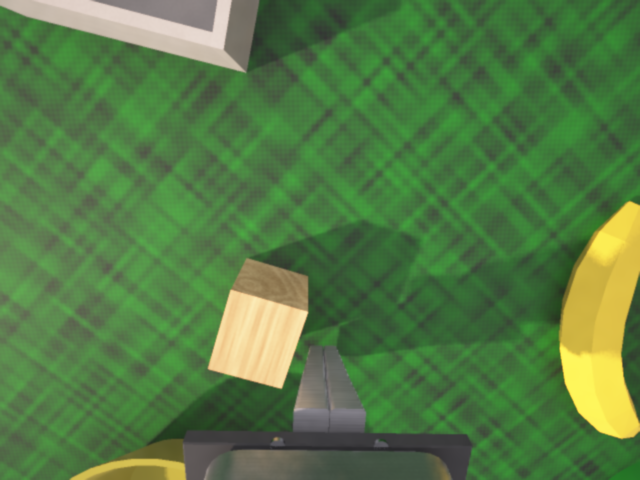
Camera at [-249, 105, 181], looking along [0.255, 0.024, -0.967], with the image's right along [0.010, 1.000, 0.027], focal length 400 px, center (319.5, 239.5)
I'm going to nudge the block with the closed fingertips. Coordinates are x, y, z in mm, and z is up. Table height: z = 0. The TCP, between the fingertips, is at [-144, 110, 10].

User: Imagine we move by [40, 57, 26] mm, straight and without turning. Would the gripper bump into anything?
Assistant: No.

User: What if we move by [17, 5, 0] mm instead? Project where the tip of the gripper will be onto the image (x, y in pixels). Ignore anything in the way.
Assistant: [332, 389]

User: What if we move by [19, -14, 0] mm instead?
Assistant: [293, 393]
